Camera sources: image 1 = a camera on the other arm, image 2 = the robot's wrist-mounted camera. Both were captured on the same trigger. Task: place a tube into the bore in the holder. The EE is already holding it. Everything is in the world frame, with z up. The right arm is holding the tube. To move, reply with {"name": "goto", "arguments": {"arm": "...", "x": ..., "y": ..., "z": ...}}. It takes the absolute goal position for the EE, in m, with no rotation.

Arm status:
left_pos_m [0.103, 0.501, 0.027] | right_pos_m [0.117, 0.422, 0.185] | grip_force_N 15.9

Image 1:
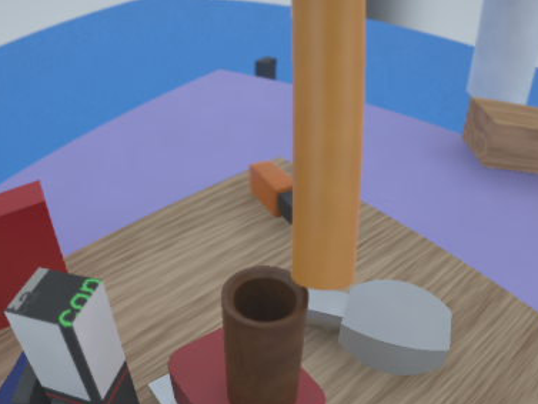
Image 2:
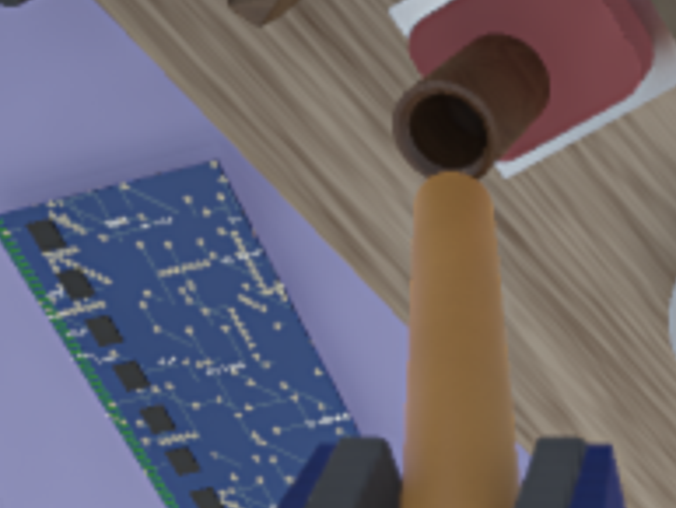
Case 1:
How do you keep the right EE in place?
{"name": "goto", "arguments": {"arm": "right", "x": 0.117, "y": 0.422, "z": 0.185}}

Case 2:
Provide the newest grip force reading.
15.9 N

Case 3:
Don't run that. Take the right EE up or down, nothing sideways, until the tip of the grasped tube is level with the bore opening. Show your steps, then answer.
Now at [0.117, 0.422, 0.185]
Move by [0.000, 0.000, -0.004]
x: 0.117 + 0.000 = 0.117
y: 0.422 + 0.000 = 0.422
z: 0.185 - 0.004 = 0.181
Answer: {"name": "goto", "arguments": {"arm": "right", "x": 0.117, "y": 0.422, "z": 0.181}}
